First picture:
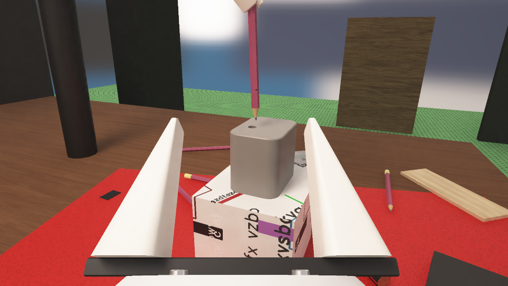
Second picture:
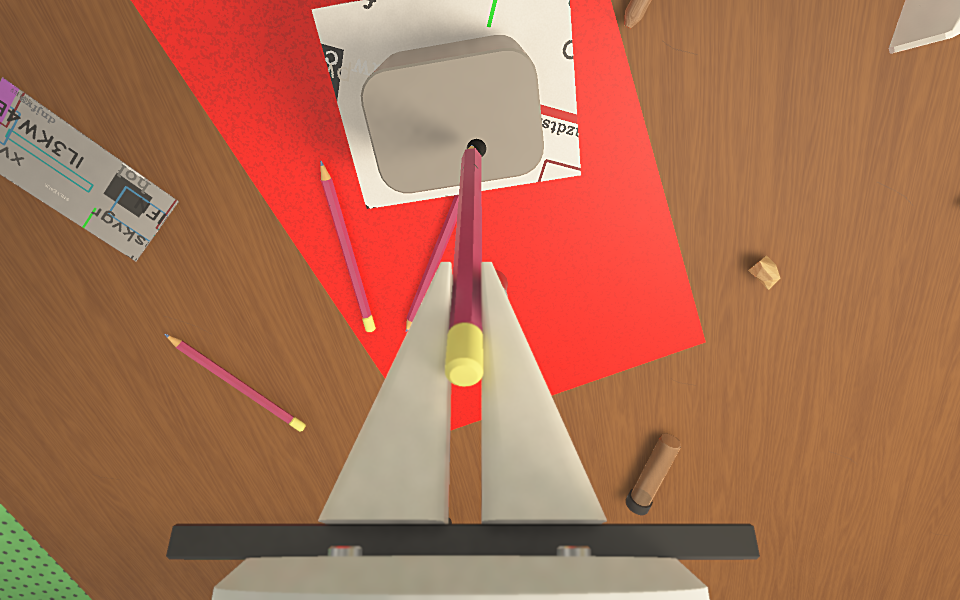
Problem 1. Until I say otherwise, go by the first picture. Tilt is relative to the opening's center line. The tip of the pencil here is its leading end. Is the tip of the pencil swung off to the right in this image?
Yes.
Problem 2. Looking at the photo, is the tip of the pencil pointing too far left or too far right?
It's pointing too far right.
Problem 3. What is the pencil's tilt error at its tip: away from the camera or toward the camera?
The tip is off by 3° toward the camera.
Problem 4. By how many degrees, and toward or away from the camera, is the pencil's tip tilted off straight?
3 degrees, toward the camera.
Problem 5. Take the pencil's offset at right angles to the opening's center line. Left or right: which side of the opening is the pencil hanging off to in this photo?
right
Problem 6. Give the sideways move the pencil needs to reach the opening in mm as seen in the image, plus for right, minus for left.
-3.2 mm
